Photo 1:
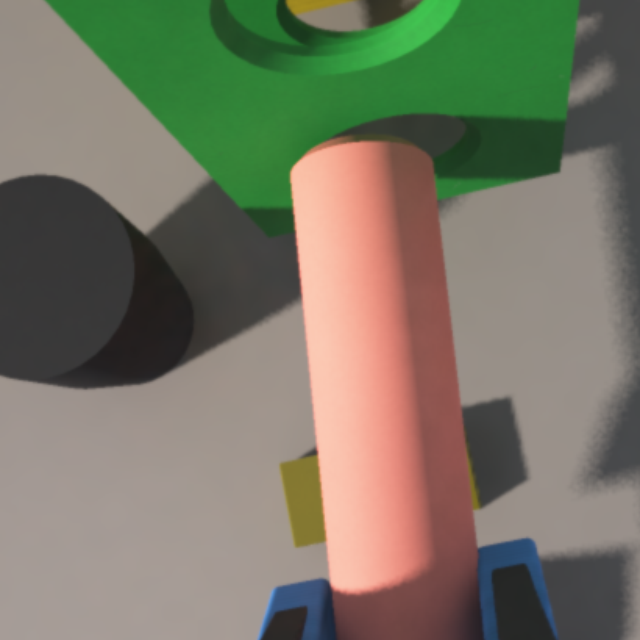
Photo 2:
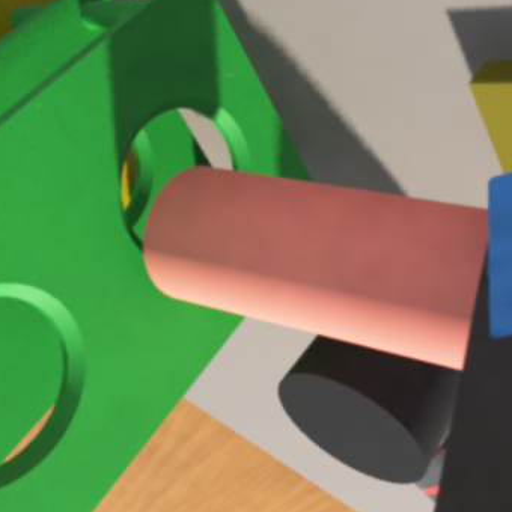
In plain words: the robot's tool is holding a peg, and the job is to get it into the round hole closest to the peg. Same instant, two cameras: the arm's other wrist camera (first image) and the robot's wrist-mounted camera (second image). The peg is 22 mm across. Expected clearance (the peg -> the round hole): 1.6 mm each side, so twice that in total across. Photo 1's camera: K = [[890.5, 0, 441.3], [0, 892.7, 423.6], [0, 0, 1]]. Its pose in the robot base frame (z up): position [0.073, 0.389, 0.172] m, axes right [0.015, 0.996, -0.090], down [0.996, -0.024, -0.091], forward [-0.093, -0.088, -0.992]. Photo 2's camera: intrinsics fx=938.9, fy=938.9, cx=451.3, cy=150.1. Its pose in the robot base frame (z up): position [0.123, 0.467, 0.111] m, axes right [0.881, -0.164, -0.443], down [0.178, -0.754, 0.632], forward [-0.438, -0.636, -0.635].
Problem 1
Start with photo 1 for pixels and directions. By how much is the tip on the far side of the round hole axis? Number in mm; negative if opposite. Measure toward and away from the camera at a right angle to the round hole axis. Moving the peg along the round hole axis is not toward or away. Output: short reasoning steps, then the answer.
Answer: Photo 1: tip at (361, 159), round hole at (394, 157)
Photo 2: tip at (186, 230), round hole at (189, 182)
Let g be the gap along the axis, d the offset away from photo 1's camera, and s the offset to the right in photo 1
s ≈ -5.2 mm
In photo 1 it looks -0.6 mm out along the axis: 0.92 g + 0.39 d + 0.01 s = -0.6
In photo 2 it looks 7.9 mm across the axis (down is positive): -0.64 d - 0.77 s = 7.9
Solving: g = 2.0 mm, d = -6.1 mm
Answer: -6.1
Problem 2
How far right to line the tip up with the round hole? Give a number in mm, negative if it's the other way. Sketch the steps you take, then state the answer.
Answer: Tip at (361, 159), round hole at (394, 157)
Gap along the axis ≈ 2.0 mm
Pushed straight in, it lands at (358, 147)
Its miss has a component of 32.7 px left
Scale that way ≈ 6.31 px/mm
Offset = 32.7 / 6.31 = 5.2 mm
Answer: 5.2
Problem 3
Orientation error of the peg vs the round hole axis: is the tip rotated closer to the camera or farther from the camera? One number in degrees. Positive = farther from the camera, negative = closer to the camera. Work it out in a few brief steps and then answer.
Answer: If it were straight, the peg would be seen about 67° from end-on
It's seen about 67° from end-on
Its tail end leans 67 - 67 = 0°
Answer: 0
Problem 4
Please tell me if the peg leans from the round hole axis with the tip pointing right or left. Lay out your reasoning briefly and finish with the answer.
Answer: Tip at (361, 159)
50 mm back along its center line: (395, 481)
If it were straight, that would be at (422, 476)
The difference has a component of 27.5 px left
At about 6.71 px/mm, that's 27.5 / 6.71 = 4.1 mm
Its tail end leans asin(4.1 / 50) = 5° that way, so its tip points right
Answer: Right
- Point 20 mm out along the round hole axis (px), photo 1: (417, 275)
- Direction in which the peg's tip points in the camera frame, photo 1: [-0.11, -0.99, 0.10]
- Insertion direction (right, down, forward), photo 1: [-0.19, -0.98, 0.11]
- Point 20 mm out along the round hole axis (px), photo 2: (277, 190)
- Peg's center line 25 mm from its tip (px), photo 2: (305, 254)
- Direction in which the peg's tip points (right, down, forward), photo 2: [-0.86, -0.10, 0.50]
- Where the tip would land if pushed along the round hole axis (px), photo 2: (178, 229)
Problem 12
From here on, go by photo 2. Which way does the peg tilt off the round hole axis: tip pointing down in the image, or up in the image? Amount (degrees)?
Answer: 3° up
